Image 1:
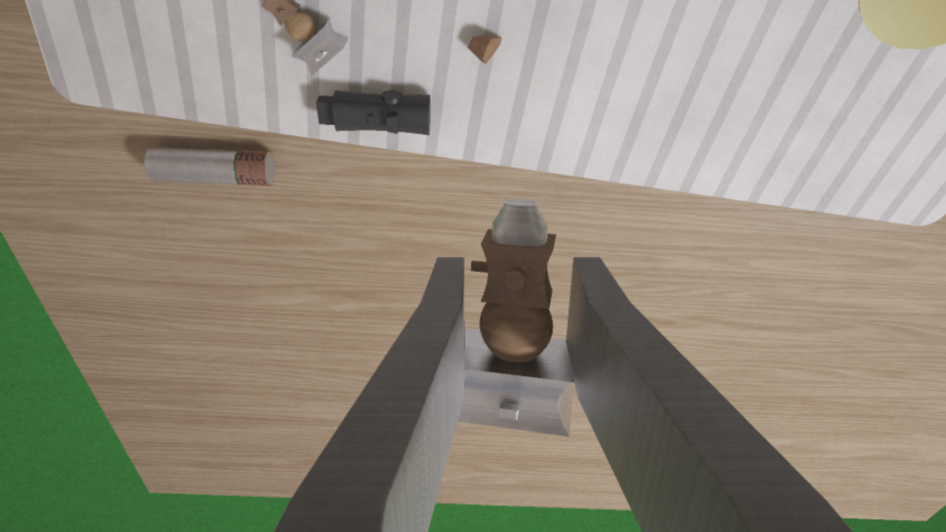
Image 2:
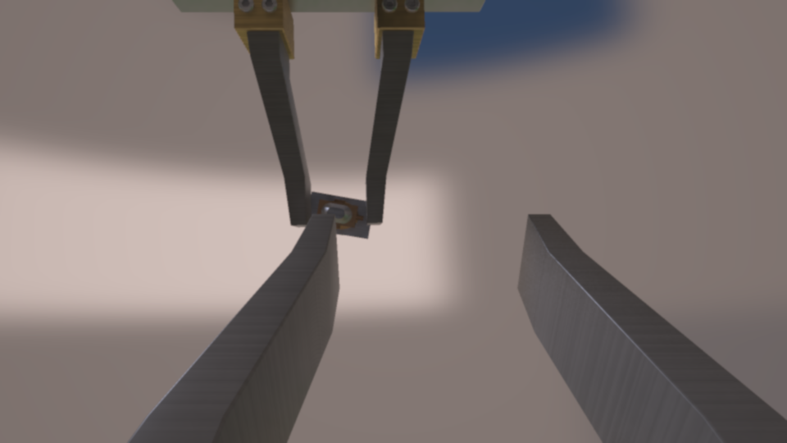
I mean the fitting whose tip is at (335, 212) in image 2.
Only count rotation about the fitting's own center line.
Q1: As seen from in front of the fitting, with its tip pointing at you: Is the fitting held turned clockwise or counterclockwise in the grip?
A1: clockwise
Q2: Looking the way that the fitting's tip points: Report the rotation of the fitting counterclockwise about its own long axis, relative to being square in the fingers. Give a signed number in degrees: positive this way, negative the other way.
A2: 12
